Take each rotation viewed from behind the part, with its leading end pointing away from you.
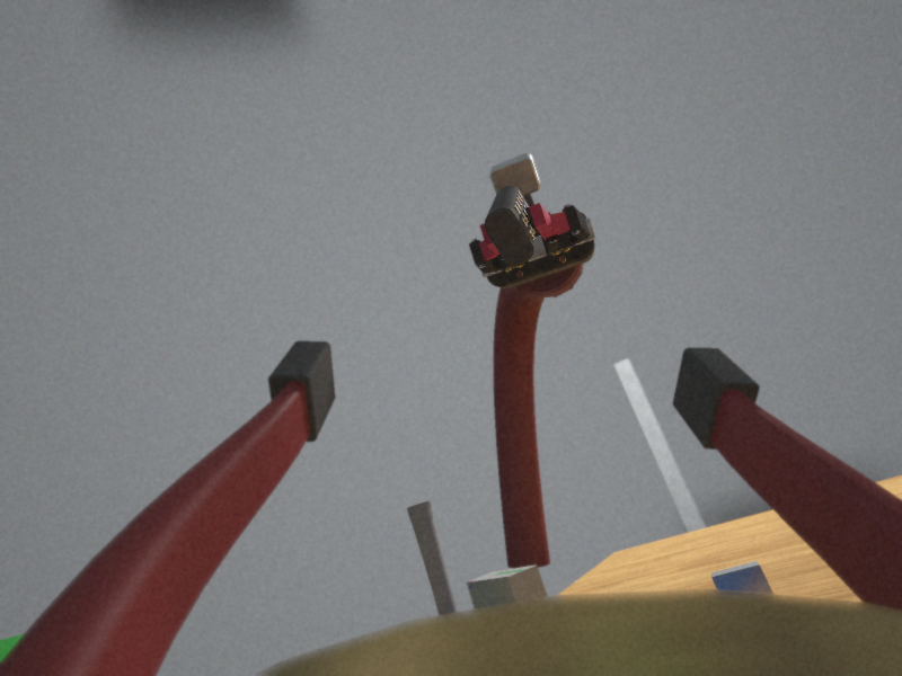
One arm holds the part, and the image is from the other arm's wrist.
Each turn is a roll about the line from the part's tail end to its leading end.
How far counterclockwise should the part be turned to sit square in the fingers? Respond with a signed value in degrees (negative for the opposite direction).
+11
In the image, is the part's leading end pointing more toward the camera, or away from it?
toward
